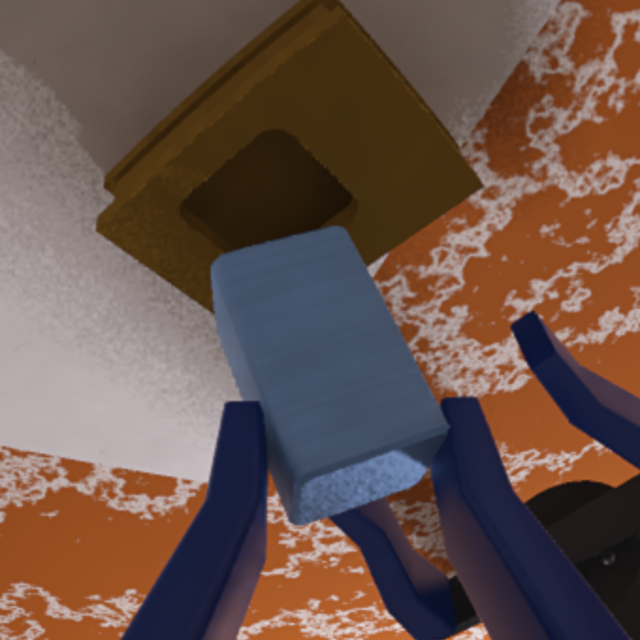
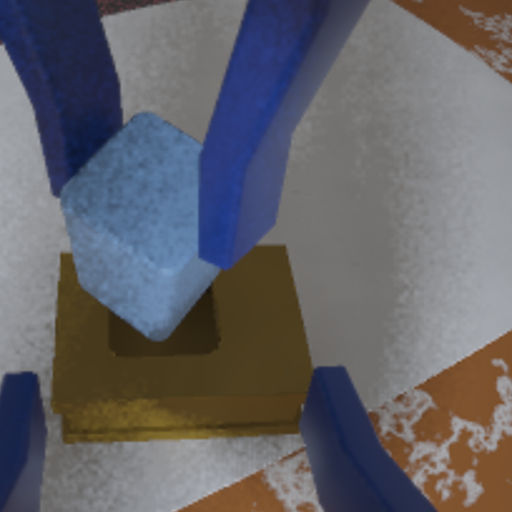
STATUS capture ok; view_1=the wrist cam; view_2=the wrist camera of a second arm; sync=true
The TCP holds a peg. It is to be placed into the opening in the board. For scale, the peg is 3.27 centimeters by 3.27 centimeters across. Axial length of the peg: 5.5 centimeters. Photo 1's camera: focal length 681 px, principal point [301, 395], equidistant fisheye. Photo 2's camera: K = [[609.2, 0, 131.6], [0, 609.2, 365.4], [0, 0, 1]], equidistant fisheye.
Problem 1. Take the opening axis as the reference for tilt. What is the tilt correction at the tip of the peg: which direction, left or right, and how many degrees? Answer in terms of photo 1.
Right, 12°
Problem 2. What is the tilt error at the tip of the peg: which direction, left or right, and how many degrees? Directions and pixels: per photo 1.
Left, 12°
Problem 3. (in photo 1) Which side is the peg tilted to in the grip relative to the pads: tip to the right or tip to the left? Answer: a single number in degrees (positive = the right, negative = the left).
-20
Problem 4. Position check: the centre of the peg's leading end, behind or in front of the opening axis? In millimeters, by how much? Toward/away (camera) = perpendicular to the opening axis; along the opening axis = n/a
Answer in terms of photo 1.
Behind, 5 mm
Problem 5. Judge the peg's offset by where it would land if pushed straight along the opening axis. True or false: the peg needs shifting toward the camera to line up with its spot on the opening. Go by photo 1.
True
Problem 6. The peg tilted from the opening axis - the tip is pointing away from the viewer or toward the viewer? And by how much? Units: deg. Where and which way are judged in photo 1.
Toward, 15°
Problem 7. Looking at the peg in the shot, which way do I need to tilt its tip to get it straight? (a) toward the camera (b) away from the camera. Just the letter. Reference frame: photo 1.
b
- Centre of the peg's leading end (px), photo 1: [277, 279]
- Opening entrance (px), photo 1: [270, 210]
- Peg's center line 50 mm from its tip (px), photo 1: [358, 463]
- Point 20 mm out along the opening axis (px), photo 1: [278, 256]
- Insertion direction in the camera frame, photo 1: [-0.13, -0.75, 0.65]
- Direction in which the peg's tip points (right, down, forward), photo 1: [-0.36, -0.84, 0.41]
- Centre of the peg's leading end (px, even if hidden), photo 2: [150, 274]
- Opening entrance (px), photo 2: [162, 309]
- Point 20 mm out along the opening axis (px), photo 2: [162, 270]
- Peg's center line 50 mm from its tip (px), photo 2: [155, 195]
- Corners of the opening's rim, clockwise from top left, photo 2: [109, 271], [211, 267], [222, 352], [108, 357]
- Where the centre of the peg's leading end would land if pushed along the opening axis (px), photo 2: [151, 318]
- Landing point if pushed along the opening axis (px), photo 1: [268, 226]
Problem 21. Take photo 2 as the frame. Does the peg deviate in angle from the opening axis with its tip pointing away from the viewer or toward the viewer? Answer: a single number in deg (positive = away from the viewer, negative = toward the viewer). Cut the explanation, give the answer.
19
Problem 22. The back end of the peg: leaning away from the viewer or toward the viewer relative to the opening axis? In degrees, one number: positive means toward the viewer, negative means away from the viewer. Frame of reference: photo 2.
19
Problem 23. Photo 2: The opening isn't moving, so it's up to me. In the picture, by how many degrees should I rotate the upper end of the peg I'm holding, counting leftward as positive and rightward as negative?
2°
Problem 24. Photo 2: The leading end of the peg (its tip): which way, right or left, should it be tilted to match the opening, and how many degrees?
Right, 2°
